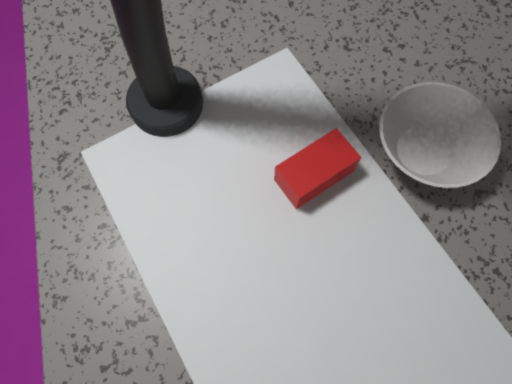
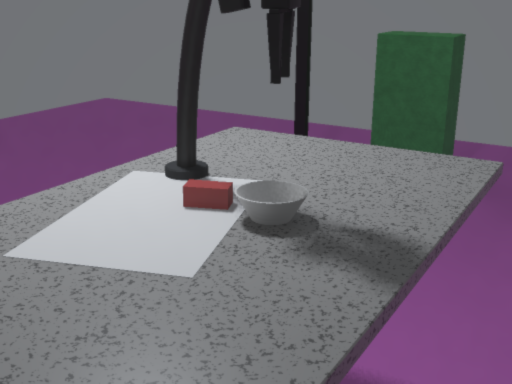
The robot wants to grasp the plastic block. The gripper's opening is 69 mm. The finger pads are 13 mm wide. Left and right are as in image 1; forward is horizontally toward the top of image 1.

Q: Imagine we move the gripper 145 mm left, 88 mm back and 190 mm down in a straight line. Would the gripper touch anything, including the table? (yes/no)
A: no
